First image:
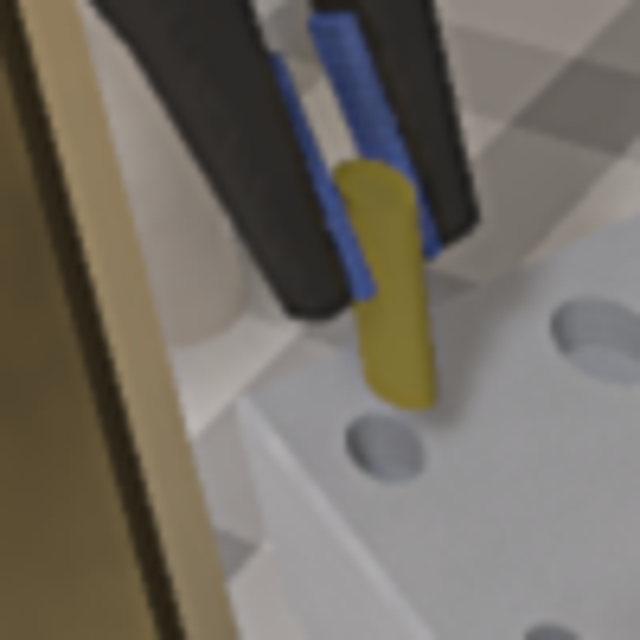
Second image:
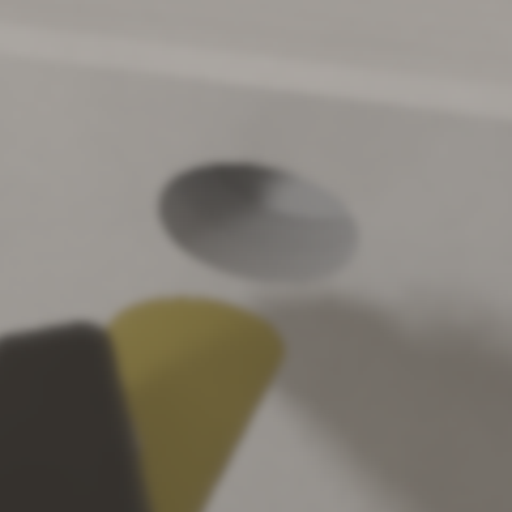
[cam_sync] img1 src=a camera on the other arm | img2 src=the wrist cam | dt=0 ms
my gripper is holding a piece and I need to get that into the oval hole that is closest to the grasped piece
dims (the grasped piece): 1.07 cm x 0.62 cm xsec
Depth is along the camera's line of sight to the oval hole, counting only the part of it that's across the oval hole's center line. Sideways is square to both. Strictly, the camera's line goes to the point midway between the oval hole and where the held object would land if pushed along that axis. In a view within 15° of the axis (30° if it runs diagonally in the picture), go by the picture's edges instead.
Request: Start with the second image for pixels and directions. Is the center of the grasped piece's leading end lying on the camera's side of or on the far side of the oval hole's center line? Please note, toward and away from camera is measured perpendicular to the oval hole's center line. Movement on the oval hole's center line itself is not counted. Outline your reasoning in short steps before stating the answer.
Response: The second image: leading end at (193, 344), oval hole at (256, 223)
The first image: leading end at (400, 383), oval hole at (385, 448)
Let g be the gap along the axis, d the offset away from the second image's camera, and s the offset to the right in the second image
s ≈ 0.7 mm
In the second image it looks 7.3 mm out along the axis: 0.58 g + 0.82 d = 7.3
In the first image it looks 6.4 mm out along the axis: 0.72 g - 0.11 d + 0.69 s = 6.4
Solving: g = 8.6 mm, d = 2.8 mm
Answer: far side
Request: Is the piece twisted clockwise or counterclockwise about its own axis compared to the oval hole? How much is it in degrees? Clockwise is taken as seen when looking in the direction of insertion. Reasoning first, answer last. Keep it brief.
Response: Across its leading end, its midline runs from (105, 343) to (283, 345)
Matched to the oval hole, that would run from (103, 329) to (285, 359)
So it's rolled about 10° counterclockwise
Answer: counterclockwise, 10°
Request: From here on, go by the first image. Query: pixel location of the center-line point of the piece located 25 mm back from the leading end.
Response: (375, 194)
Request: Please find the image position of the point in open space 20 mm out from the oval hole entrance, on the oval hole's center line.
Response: (358, 310)
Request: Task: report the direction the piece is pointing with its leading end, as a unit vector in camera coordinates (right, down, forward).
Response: [0.05, 0.76, 0.64]
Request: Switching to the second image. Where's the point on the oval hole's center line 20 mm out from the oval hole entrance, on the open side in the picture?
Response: (130, 420)
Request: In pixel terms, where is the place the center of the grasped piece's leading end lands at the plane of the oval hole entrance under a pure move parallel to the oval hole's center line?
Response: (244, 263)
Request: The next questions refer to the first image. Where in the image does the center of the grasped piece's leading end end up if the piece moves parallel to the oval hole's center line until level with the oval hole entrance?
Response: (411, 441)
